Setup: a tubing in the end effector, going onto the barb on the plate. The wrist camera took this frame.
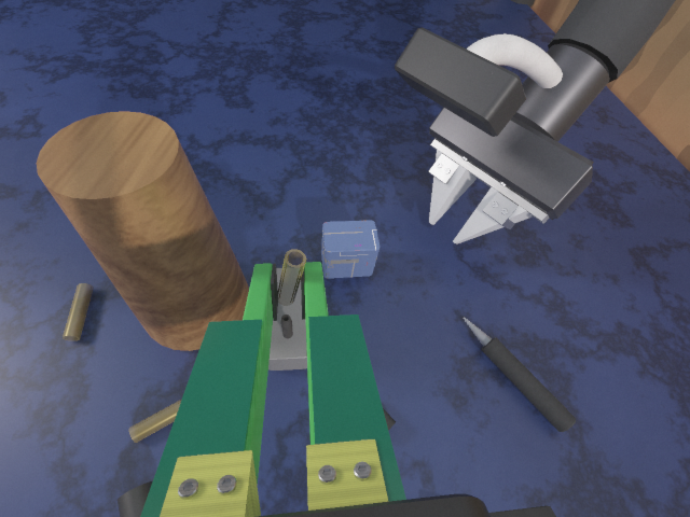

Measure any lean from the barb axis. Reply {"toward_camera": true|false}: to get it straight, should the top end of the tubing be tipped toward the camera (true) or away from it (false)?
{"toward_camera": false}
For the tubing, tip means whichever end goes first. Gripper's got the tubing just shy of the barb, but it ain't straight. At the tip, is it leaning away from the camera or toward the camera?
Away
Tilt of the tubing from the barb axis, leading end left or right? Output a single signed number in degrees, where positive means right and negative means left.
-9
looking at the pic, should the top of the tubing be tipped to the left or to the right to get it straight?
left
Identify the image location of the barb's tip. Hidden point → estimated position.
(285, 318)
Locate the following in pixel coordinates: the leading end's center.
(285, 297)
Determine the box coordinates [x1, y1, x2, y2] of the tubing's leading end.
[276, 289, 294, 305]
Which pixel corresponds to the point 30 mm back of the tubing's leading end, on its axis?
(293, 268)
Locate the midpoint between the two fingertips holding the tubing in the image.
(289, 281)
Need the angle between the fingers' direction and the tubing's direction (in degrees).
59°
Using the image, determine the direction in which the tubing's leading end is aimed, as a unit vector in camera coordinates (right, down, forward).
[-0.24, 0.53, 0.82]
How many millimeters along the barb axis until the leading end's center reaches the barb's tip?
26 mm
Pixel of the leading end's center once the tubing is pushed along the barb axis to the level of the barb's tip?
(288, 318)
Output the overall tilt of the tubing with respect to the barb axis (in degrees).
9°
